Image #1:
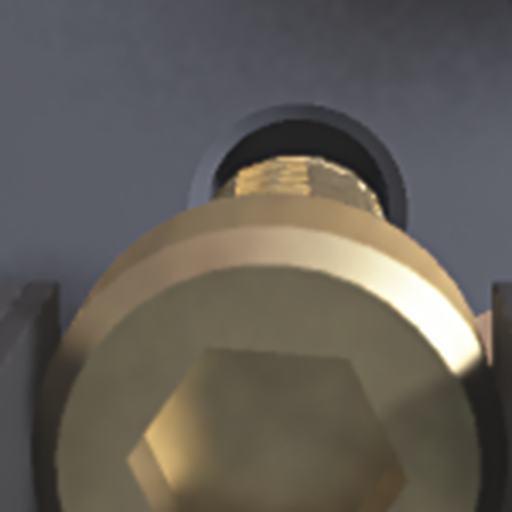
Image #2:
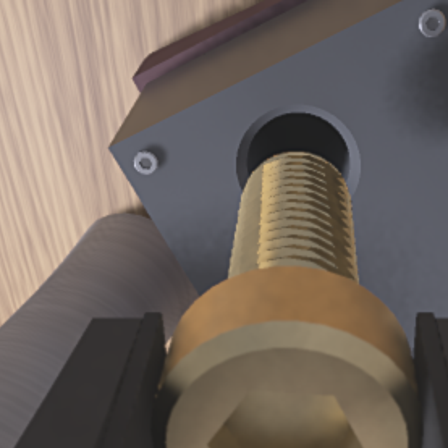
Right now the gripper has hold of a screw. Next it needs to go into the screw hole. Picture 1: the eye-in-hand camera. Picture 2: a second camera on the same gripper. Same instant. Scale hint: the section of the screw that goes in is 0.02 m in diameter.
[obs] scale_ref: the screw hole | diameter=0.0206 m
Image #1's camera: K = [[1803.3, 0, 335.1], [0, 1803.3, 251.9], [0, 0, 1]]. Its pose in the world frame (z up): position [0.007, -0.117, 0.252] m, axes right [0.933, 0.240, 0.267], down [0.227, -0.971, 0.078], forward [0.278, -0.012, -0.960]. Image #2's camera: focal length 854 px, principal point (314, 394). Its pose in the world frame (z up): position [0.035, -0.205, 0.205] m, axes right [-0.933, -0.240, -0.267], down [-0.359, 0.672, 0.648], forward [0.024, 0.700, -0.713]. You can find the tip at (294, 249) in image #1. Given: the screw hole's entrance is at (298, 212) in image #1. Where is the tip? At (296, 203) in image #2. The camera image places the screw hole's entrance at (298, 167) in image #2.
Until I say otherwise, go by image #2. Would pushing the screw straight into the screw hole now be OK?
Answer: Yes. It's lined up and straight, so slide it straight in.
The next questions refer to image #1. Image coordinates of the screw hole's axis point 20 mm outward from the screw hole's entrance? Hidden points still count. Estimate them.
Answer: (294, 250)
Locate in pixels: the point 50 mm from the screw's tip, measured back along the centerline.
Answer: (278, 383)
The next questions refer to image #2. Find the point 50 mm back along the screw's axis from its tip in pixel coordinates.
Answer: (290, 352)
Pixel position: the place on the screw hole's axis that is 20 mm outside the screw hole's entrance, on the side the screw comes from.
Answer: (296, 207)
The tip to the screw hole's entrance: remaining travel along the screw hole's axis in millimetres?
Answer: 18.5 mm
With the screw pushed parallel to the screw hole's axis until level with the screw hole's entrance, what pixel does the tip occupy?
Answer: (298, 166)
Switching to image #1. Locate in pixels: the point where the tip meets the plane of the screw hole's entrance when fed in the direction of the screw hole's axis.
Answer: (298, 214)
